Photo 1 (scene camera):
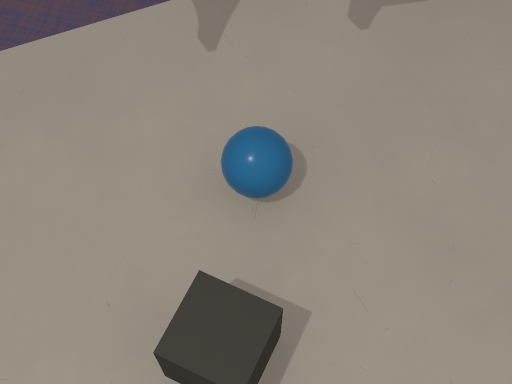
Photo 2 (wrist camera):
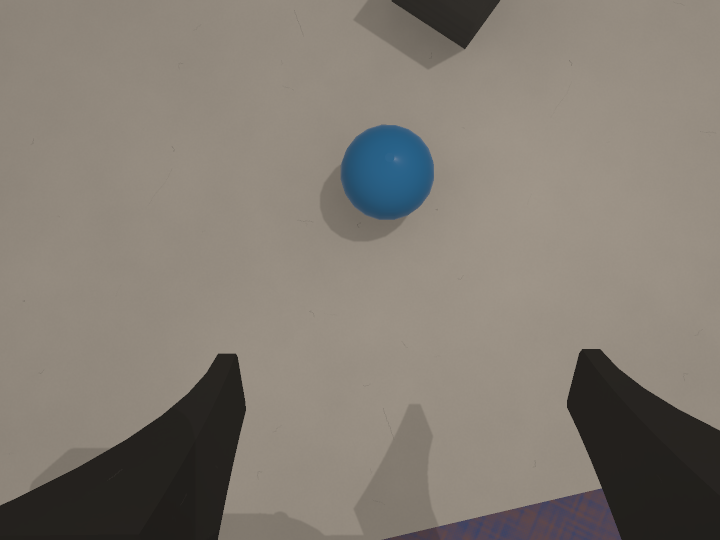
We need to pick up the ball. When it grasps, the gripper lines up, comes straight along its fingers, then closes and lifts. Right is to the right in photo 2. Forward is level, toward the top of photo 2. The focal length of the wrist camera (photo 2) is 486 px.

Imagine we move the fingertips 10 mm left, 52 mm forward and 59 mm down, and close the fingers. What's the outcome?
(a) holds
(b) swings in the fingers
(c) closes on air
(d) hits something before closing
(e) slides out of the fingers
e

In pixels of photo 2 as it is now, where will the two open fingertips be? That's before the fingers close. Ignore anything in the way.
(258, 216) and (470, 214)

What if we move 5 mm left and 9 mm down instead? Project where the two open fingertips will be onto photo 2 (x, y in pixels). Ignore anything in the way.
(229, 377) and (537, 373)

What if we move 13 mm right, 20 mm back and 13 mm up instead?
(286, 490) and (669, 486)

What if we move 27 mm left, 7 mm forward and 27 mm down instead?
(172, 347) and (437, 343)
